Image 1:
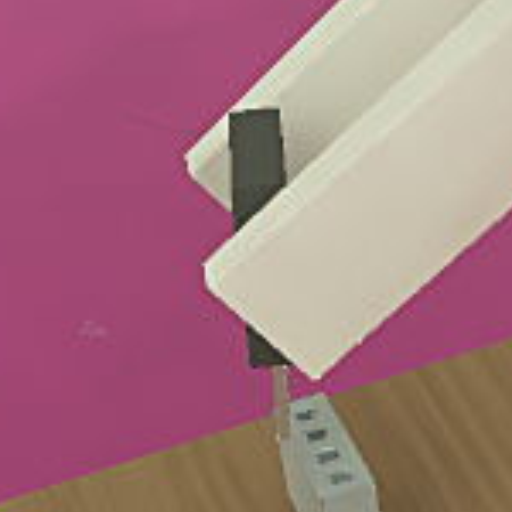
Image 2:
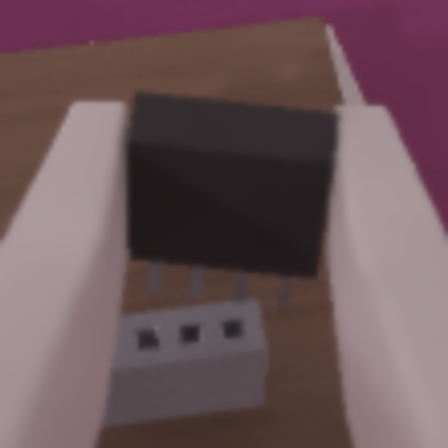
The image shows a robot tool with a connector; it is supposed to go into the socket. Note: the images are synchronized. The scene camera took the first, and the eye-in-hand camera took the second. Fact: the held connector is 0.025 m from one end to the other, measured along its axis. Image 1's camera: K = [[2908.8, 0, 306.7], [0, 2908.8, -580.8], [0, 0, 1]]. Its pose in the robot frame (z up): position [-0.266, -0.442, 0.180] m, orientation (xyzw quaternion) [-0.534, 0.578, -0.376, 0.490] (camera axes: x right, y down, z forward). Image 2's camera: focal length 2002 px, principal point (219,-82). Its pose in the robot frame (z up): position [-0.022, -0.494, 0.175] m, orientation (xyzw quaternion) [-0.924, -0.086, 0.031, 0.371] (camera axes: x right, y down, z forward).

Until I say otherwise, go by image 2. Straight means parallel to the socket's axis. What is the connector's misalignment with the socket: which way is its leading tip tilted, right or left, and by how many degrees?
Left, 2.3 degrees
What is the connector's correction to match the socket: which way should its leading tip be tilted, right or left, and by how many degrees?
Right, 2.3 degrees
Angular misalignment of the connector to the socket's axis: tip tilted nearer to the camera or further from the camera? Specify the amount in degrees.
Further, 4.2 deg
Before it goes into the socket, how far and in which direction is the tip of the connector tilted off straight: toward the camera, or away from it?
4.2° away from the camera
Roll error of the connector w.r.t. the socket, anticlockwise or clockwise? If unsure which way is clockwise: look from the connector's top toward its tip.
Clockwise
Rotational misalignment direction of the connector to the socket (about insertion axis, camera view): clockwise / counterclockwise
clockwise
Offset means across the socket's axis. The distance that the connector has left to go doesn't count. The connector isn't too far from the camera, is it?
Yes, it is.
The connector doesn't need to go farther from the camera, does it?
No, it doesn't.
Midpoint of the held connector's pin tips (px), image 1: (284,405)
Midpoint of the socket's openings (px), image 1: (322,444)
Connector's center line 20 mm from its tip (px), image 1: (260,195)
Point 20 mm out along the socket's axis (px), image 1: (283,240)
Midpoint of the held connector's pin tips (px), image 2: (218,295)
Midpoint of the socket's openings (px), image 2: (169,335)
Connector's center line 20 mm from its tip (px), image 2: (230,161)
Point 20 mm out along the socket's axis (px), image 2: (165,190)
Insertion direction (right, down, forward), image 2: [-0.01, 0.69, 0.72]
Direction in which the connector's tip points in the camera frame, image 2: [-0.05, 0.64, 0.77]
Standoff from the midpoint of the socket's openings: 2.1 mm
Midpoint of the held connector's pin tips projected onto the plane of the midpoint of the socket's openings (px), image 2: (218,309)
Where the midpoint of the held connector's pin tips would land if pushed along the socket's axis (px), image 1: (288,425)
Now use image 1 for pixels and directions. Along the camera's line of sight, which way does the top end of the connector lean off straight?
Away from the camera
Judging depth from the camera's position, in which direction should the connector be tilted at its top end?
Toward the camera's position
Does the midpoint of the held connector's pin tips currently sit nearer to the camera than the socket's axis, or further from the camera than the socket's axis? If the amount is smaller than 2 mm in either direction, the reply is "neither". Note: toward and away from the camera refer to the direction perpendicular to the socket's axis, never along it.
Further
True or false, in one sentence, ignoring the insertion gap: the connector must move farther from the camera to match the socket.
False, it must not move farther from the camera.
